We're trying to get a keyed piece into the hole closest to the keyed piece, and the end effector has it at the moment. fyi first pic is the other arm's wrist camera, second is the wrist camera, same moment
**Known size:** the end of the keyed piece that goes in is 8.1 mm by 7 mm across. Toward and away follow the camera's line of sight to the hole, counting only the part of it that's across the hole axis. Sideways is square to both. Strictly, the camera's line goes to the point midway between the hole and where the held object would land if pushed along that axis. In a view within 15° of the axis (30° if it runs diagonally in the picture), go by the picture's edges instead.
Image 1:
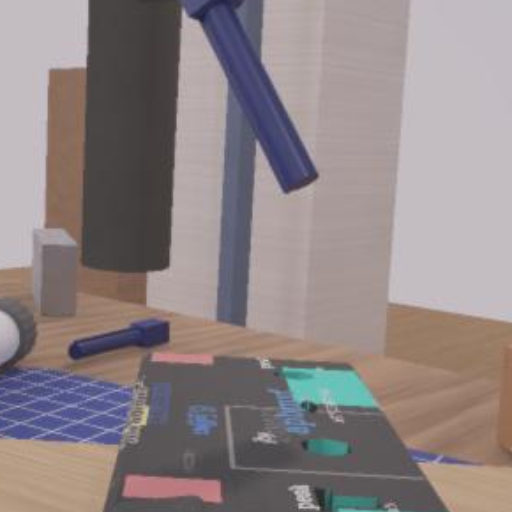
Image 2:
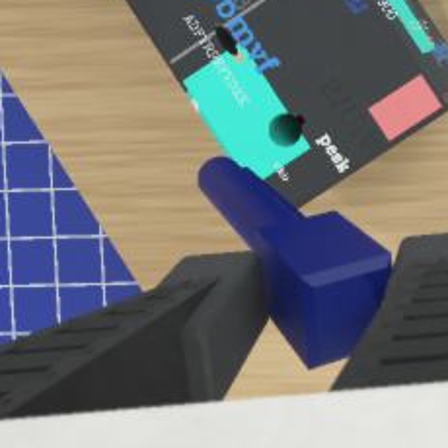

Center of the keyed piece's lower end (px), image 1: (303, 182)
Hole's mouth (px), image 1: (296, 375)
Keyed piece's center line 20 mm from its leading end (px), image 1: (262, 101)
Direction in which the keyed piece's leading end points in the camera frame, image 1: [0.39, 0.88, -0.26]
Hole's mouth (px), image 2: (285, 130)
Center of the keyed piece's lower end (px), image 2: (219, 177)
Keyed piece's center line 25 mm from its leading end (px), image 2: (258, 217)
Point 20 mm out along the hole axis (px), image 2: (250, 146)
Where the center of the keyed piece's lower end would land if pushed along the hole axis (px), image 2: (294, 138)
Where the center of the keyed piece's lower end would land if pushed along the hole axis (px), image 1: (291, 372)

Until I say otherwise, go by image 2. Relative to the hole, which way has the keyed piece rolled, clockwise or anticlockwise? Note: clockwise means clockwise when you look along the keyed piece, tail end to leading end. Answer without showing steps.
Clockwise

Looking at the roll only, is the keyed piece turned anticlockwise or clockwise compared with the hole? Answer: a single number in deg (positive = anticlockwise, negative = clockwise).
-28

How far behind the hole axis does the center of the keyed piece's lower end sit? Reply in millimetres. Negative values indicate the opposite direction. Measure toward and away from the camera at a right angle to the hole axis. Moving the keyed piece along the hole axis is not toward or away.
-1.1

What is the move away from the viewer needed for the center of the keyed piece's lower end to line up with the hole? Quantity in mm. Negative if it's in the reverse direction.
1.1

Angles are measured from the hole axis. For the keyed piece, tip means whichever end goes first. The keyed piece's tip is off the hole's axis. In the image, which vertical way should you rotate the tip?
Down

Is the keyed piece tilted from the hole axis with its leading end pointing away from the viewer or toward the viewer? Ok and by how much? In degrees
30° away
